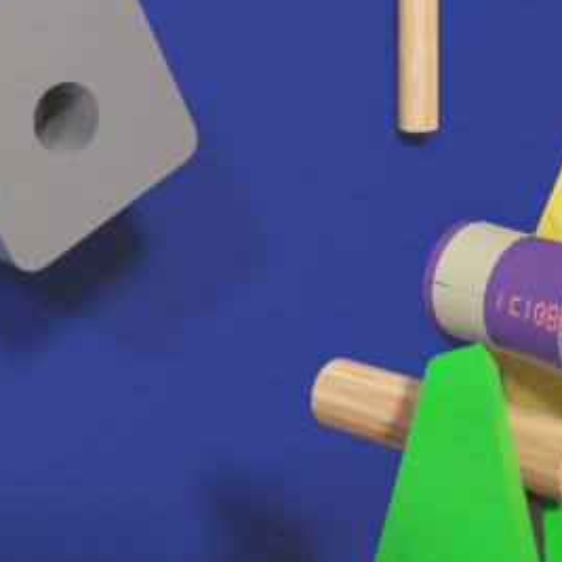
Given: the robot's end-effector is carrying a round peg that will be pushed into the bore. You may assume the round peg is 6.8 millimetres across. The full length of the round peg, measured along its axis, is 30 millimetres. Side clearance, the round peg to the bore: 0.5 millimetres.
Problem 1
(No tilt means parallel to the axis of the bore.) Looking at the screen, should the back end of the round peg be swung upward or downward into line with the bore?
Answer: downward
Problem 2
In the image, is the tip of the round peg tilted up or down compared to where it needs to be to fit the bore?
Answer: down
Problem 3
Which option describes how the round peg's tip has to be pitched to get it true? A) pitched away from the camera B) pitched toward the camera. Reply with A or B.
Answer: A
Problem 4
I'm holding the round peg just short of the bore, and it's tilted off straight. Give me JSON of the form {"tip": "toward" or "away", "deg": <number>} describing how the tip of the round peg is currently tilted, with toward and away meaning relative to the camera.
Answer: {"tip": "toward", "deg": 3}
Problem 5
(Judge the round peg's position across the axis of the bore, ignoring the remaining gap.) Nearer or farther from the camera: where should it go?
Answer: nearer
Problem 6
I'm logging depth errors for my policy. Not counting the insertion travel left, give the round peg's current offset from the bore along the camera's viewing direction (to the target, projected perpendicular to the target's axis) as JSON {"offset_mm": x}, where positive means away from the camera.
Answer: {"offset_mm": 21.9}
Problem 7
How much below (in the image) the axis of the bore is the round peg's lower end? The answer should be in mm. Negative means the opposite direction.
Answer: 17.7
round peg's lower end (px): [335, 392]
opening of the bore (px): [66, 118]
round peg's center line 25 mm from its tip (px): [539, 452]
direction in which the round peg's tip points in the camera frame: [-0.78, -0.09, 0.62]
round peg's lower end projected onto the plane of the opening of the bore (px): [168, 325]
